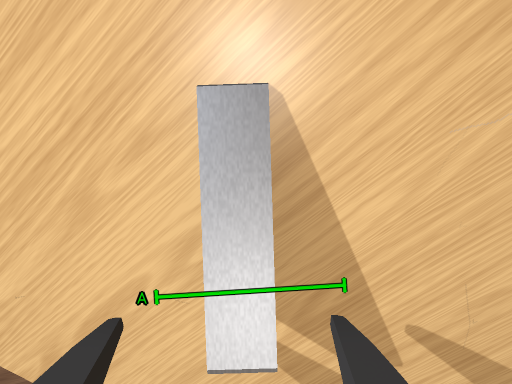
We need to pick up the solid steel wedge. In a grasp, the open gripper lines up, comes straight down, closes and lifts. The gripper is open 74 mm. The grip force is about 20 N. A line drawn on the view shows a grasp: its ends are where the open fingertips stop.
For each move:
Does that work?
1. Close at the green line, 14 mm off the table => Yes.
